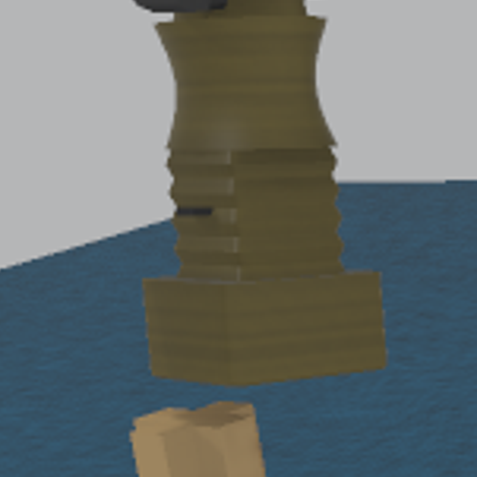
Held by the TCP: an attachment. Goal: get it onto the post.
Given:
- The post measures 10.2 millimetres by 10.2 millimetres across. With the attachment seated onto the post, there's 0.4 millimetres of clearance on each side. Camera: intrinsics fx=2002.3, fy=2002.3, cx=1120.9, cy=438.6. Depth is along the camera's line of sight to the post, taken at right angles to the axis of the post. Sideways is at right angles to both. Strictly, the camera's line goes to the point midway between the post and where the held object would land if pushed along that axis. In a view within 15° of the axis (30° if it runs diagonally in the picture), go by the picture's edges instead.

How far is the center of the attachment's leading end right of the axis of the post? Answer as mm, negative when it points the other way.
6.9
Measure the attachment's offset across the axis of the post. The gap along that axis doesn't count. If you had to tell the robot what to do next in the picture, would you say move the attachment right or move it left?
I'd say move it left.
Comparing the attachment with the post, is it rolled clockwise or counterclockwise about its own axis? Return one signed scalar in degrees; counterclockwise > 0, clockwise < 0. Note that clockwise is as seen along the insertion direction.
-14
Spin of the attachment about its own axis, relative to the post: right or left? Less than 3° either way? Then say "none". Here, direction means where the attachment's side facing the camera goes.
left
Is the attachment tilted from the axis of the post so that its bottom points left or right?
left
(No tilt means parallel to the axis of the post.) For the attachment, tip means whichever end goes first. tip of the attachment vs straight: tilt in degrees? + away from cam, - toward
-7°
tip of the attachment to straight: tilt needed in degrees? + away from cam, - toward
+7°
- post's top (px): (192, 417)
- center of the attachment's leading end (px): (270, 373)
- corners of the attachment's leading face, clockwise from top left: (146, 377), (302, 359), (392, 368), (234, 388)
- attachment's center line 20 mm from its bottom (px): (250, 147)
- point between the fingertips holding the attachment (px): (243, 3)
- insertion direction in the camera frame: [0.05, 0.95, 0.29]
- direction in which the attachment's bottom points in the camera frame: [0.02, 0.99, 0.16]
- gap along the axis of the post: 3.3 mm
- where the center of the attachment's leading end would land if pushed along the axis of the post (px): (276, 408)
